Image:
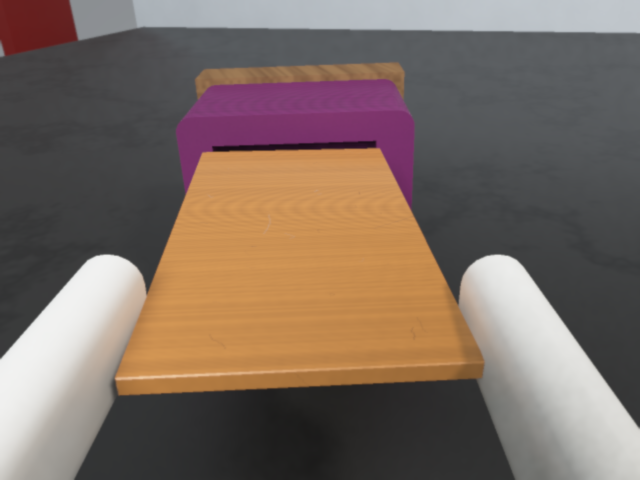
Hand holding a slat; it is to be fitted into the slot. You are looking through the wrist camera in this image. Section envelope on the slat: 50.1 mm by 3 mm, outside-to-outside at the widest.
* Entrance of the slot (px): (294, 148)
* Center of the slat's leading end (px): (292, 155)
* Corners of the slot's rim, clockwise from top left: (211, 146), (376, 140), (376, 151), (213, 156)
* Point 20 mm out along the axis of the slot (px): (291, 171)
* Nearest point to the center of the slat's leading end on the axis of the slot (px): (292, 163)
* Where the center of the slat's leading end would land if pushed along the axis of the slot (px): (294, 141)
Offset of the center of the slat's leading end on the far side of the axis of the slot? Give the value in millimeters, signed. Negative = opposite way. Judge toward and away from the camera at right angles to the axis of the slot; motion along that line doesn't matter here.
-2.3
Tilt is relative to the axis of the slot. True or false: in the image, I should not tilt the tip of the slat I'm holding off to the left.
True
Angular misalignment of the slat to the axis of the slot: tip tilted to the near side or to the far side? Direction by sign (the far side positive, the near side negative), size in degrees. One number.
1.0
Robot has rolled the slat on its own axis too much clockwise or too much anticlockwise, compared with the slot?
clockwise
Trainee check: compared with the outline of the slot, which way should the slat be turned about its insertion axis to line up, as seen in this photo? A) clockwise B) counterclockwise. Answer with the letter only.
B
